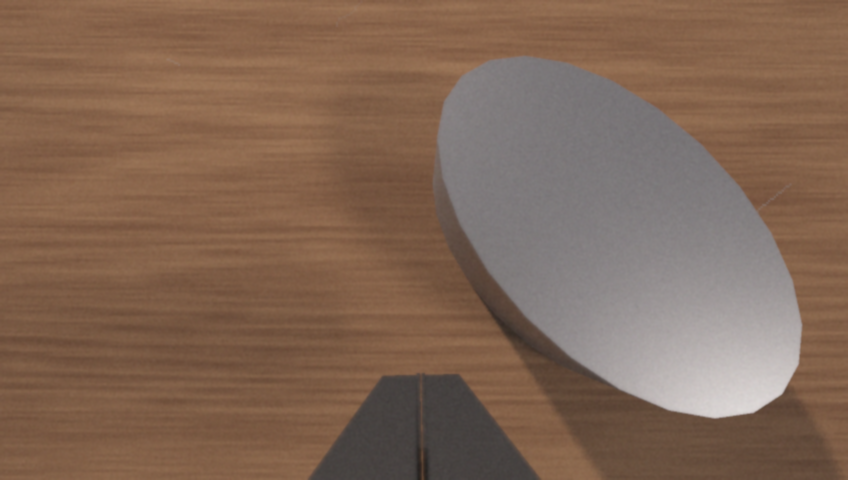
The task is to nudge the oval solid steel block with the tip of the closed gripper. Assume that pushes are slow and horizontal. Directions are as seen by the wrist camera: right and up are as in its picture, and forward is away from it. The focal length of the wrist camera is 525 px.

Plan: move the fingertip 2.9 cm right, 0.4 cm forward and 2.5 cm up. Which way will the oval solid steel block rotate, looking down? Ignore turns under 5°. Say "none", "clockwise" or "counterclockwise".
none

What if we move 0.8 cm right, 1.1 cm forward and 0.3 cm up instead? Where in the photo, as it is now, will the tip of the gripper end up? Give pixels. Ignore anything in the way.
(457, 363)

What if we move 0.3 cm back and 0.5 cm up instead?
(421, 371)

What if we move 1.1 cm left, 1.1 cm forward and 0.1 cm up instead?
(367, 369)

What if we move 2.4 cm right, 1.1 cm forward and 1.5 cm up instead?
(535, 305)

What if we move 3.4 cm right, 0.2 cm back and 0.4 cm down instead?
(601, 415)

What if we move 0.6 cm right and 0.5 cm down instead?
(453, 417)

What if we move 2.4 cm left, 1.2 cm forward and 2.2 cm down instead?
(309, 478)
